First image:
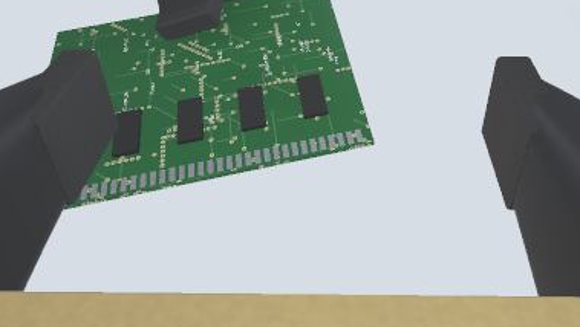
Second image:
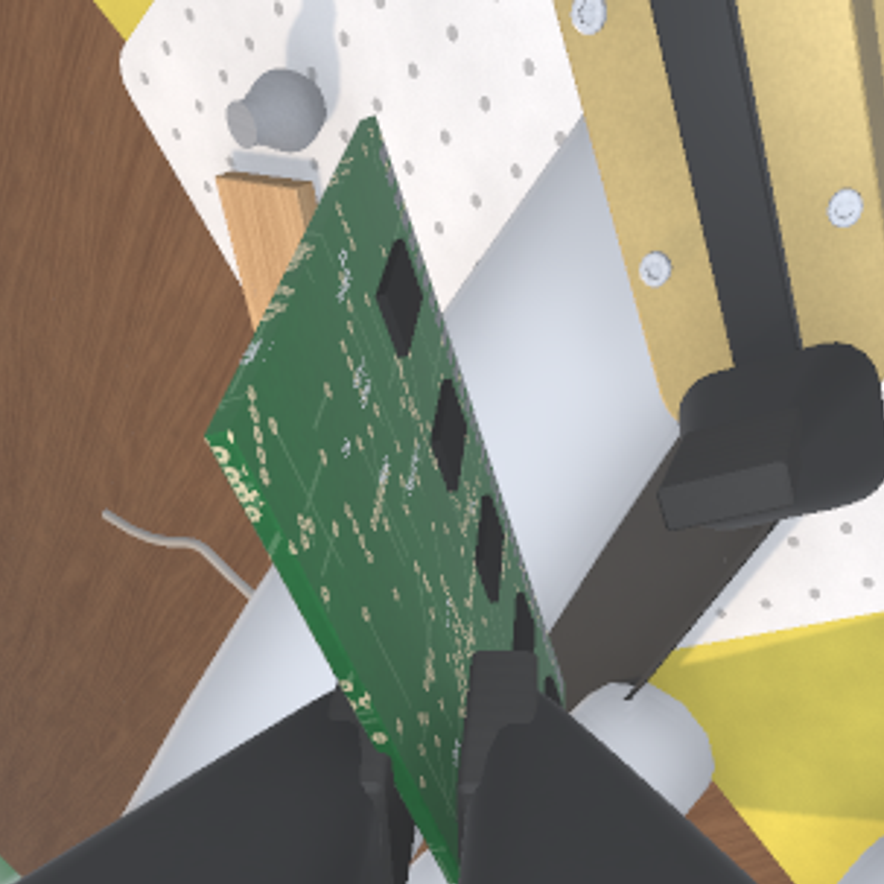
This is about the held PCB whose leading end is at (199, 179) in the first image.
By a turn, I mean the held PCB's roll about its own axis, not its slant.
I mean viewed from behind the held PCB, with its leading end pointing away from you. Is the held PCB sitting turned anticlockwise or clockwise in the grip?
anticlockwise
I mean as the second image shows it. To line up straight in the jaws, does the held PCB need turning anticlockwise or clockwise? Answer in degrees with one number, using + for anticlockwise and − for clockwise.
-16
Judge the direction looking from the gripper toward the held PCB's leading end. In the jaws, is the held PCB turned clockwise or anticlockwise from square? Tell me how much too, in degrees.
anticlockwise, 16 degrees
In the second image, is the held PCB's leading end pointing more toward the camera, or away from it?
away
